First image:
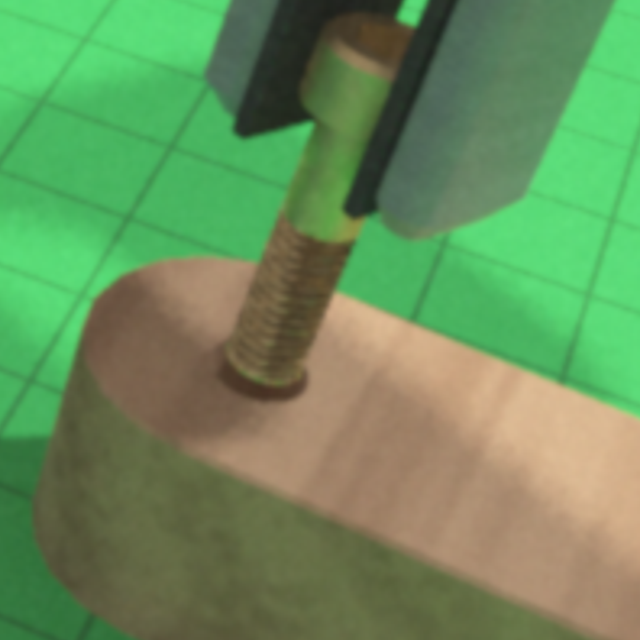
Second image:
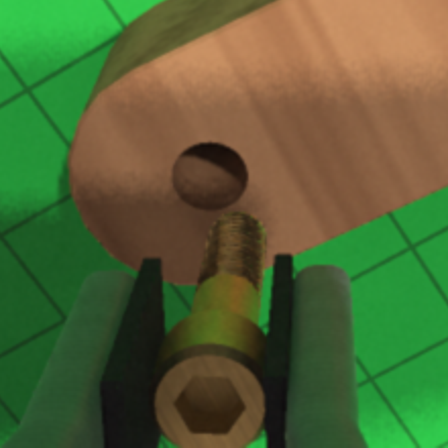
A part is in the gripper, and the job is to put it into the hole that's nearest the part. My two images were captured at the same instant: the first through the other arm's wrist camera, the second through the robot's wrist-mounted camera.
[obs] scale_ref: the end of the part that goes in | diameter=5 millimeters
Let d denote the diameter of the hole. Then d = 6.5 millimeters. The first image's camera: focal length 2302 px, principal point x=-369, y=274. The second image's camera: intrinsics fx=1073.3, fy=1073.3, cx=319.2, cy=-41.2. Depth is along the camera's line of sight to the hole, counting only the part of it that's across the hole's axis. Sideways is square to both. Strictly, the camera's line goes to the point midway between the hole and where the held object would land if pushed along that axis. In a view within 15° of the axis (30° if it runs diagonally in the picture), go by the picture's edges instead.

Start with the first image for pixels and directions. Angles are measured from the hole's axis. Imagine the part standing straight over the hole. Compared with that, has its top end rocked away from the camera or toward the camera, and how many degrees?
Away from the camera, 6 degrees.
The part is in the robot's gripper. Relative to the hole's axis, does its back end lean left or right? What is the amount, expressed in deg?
right, 2°
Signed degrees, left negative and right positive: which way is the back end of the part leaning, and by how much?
+2°
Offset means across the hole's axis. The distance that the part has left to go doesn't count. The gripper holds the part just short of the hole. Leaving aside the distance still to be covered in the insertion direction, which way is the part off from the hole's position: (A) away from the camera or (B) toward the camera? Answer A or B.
B
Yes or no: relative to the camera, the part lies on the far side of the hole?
No
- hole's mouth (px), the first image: x=259, y=369
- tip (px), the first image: x=262, y=361
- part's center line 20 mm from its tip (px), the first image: x=371, y=92
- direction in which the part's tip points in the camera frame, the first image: [-0.16, 0.81, 0.57]
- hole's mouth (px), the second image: x=210, y=176
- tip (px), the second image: x=237, y=238
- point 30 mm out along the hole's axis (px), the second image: x=173, y=422
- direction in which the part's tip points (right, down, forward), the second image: [0.00, -0.18, 0.98]
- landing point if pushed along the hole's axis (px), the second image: x=240, y=212
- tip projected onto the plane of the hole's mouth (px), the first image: x=246, y=408
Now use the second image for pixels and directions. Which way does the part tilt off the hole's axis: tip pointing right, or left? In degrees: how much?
right, 2°
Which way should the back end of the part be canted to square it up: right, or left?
It should be canted right.
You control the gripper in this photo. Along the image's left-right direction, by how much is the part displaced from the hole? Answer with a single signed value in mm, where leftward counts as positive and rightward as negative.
-2.9 mm
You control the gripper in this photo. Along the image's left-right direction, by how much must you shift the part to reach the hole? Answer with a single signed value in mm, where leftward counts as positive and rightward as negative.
+2.9 mm
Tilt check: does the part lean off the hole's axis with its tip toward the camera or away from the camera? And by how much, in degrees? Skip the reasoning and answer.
away, 6°
